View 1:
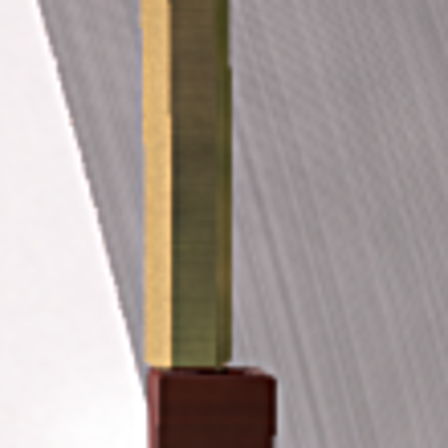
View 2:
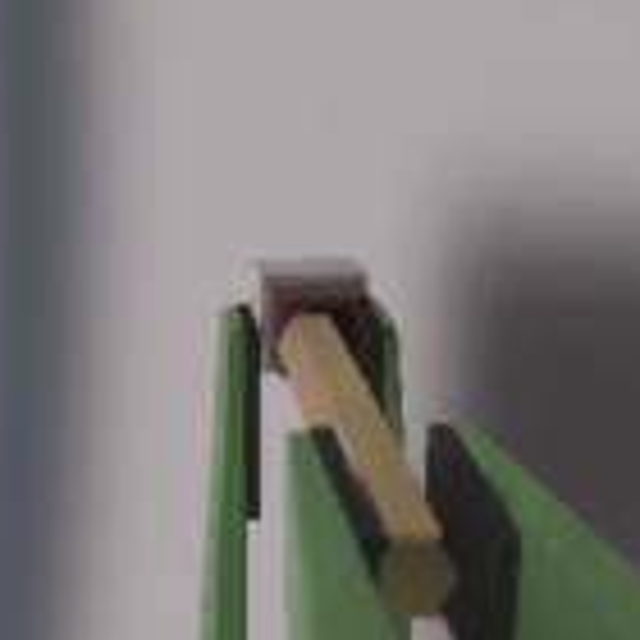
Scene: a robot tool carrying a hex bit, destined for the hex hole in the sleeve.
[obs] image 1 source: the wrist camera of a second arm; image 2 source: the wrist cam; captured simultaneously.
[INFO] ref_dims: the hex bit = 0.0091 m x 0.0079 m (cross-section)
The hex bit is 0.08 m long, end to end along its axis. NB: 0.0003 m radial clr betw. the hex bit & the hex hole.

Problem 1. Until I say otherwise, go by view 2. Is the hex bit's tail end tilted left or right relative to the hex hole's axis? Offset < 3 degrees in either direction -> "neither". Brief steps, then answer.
Leading end at (310, 343)
50 mm back along its center line: (364, 464)
If it were straight, that would be at (376, 433)
The difference has a component of 11.0 px left
At about 9.61 px/mm, that's 11.0 / 9.61 = 1.1 mm
Its tail end leans asin(1.1 / 50) = 1° that way, so its leading end points right
Answer: neither
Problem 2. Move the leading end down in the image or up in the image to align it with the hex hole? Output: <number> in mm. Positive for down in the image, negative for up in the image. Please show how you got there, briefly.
Leading end at (310, 343), hex hole at (328, 337)
Gap along the axis ≈ 0.4 mm
Pushed straight in, it lands at (310, 343)
Its miss has a component of 5.4 px down in the image
Scale that way ≈ 7.4 px/mm
Offset = 5.4 / 7.4 = 0.7 mm
Answer: -0.7
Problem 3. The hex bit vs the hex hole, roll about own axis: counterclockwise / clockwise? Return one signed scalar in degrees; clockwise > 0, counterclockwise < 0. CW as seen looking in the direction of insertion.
0
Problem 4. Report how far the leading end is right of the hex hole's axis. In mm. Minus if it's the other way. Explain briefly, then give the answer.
Leading end at (310, 343), hex hole at (328, 337)
Gap along the axis ≈ 0.4 mm
Pushed straight in, it lands at (310, 343)
Its miss has a component of 18.0 px left
Scale that way ≈ 7.38 px/mm
Offset = 18.0 / 7.38 = 2.4 mm
Answer: -2.4
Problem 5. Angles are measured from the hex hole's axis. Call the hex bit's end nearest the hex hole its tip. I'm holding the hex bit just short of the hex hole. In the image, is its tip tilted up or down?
Up
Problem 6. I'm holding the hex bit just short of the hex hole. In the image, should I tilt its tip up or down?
Down
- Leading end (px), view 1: (188, 366)
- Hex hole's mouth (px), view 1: (210, 369)
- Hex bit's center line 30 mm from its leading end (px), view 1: (187, 79)
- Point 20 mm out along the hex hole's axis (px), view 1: (213, 180)
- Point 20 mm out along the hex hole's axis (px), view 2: (352, 367)
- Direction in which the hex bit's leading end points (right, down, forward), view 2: [0.00, -0.35, 0.94]
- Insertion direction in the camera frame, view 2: [-0.02, -0.28, 0.96]
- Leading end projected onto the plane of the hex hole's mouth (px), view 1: (188, 370)
